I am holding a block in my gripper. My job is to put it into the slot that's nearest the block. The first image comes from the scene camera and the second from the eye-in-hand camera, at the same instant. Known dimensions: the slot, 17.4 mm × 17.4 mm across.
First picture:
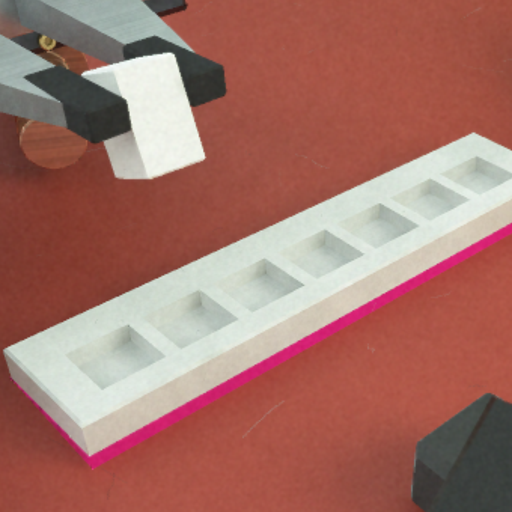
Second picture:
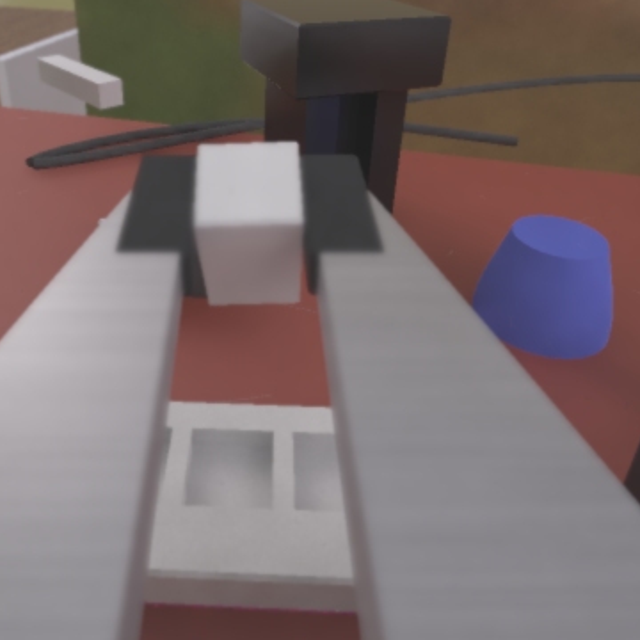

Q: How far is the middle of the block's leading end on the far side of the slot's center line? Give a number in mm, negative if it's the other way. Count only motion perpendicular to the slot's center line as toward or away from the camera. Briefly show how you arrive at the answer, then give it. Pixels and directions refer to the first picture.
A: The first picture: leading end at (161, 169), slot at (190, 318)
The second picture: leading end at (253, 266), slot at (230, 465)
Let g be the gap along the axis, d the offset away from the first picture's camera, and s the offset to the right in the first picture
s ≈ -1.1 mm
In the first picture it looks 33.2 mm out along the axis: 0.8 g + 0.6 d = 33.2
In the second picture it looks 30.8 mm out along the axis: 0.57 g - 0.69 d + 0.44 s = 30.8
Solving: g = 46.6 mm, d = -6.8 mm
=> -6.8
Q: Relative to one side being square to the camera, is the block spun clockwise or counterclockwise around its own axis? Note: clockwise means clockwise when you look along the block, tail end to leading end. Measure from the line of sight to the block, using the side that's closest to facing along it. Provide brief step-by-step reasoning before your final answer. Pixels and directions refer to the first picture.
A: Across its leading end, its midline runs from (134, 179) to (186, 160)
Square to the camera, that would run from (130, 177) to (191, 161)
So it's rolled about 28° counterclockwise
=> Counterclockwise
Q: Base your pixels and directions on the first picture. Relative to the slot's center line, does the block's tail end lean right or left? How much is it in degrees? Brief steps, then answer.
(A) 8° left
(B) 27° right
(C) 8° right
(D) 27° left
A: Leading end at (161, 169)
20 mm back along its center line: (131, 78)
If it were straight, that would be at (146, 84)
The difference has a component of 14.1 px left
At about 4.93 px/mm, that's 14.1 / 4.93 = 2.9 mm
Its tail end leans asin(2.9 / 20) = 8° that way, so its leading end points right
=> A
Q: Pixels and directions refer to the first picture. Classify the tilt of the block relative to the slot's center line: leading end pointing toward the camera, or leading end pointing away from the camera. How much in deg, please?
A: 20° toward
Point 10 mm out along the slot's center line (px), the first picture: (185, 286)
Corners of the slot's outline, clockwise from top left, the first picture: (141, 317), (199, 289), (239, 319), (180, 349)
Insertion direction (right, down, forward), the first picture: [-0.03, 0.78, 0.63]
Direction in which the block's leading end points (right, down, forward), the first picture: [0.21, 0.91, 0.36]
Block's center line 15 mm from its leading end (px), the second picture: (250, 215)
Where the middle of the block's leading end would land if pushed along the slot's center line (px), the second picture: (251, 444)
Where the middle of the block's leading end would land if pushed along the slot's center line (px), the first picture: (188, 334)
